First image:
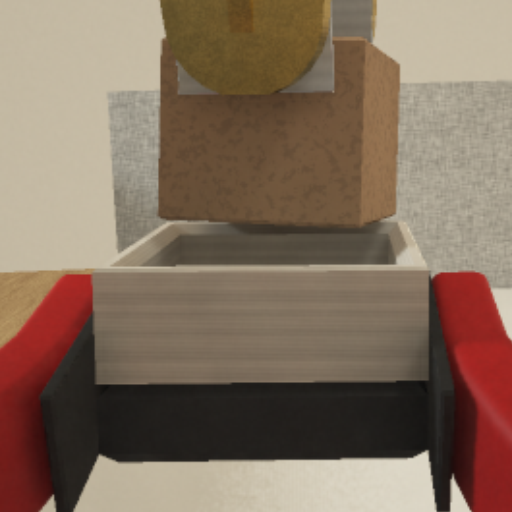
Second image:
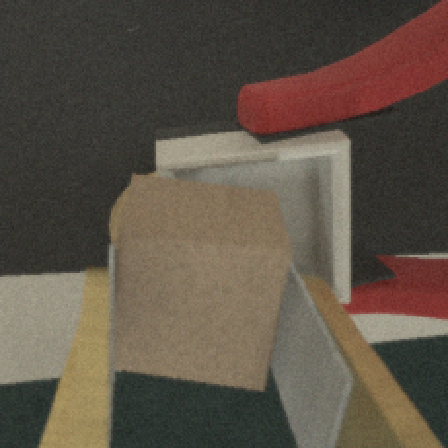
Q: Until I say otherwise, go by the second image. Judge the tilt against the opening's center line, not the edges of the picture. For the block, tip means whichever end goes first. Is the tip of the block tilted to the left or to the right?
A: The tip is tilted to the right.
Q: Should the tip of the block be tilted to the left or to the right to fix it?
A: The tip should be tilted to the left.
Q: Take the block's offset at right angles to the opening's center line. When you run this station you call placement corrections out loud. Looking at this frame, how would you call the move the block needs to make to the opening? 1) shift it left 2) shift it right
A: 2
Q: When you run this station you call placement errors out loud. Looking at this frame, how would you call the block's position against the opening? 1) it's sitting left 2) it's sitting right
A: 1
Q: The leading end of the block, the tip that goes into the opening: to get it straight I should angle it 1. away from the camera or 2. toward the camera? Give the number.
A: 2
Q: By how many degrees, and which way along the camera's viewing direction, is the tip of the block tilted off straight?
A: 2° away from the camera
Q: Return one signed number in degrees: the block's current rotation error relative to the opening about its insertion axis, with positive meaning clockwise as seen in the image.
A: 13
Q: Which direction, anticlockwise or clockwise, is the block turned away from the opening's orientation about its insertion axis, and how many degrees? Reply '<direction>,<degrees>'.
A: clockwise,13
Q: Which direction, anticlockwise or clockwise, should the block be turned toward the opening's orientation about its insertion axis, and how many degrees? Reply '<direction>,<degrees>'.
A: anticlockwise,13
